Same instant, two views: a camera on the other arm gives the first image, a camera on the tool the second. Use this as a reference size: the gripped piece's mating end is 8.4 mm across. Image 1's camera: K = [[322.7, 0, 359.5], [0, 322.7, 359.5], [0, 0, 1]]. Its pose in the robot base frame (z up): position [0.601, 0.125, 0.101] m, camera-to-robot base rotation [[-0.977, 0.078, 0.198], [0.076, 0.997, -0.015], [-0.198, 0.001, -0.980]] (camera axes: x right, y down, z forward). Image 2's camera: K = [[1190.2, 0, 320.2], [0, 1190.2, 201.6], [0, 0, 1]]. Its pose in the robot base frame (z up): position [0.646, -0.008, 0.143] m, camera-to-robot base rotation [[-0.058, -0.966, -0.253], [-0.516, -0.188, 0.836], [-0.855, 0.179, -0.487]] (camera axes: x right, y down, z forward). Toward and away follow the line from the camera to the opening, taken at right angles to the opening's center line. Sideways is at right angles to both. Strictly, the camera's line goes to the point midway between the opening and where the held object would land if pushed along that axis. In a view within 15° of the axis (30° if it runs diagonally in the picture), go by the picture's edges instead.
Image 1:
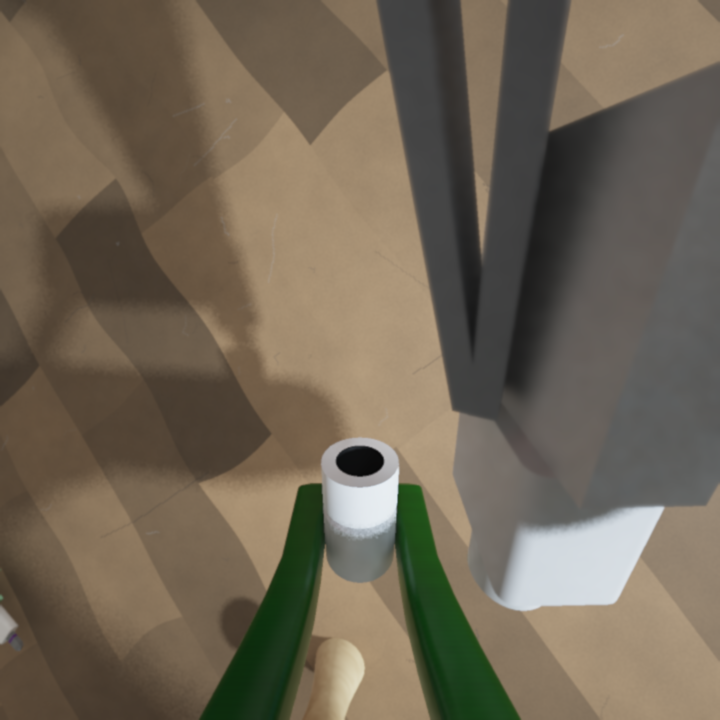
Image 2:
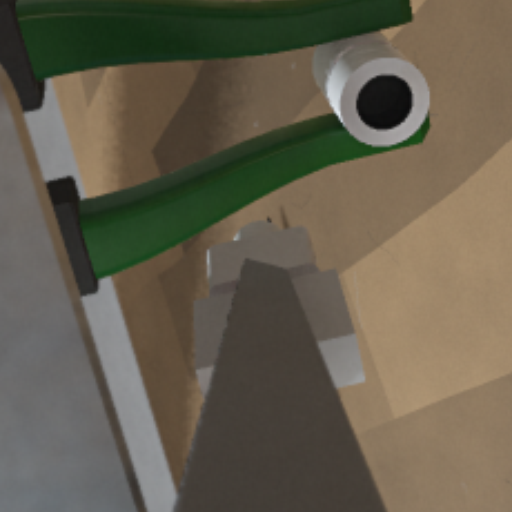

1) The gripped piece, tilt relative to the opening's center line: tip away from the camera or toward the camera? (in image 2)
away

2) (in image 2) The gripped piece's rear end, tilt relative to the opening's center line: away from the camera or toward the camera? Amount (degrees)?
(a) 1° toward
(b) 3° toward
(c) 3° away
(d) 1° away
b

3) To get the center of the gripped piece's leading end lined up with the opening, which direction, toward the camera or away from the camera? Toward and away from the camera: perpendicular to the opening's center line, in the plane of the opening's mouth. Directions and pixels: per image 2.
toward

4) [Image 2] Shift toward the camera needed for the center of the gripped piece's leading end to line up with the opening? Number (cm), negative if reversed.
0.93

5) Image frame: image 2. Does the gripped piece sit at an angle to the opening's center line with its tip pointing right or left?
right
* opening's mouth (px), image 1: (359, 459)
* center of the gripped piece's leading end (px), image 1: (506, 569)
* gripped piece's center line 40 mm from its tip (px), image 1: (614, 139)
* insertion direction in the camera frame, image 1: [0.00, 0.94, 0.35]
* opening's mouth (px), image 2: (384, 102)
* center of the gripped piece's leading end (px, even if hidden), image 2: (260, 244)
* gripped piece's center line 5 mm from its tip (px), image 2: (262, 258)
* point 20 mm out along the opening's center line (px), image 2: (419, 145)
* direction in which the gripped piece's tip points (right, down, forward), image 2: [-0.11, -0.36, 0.93]
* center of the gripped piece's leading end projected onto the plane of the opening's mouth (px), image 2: (256, 235)
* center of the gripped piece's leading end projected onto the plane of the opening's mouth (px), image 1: (501, 592)

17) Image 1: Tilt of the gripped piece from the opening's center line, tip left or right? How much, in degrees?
right, 1°

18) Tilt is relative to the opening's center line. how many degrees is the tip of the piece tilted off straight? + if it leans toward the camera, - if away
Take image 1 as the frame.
-5°

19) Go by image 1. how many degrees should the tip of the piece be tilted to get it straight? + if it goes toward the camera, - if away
+5°
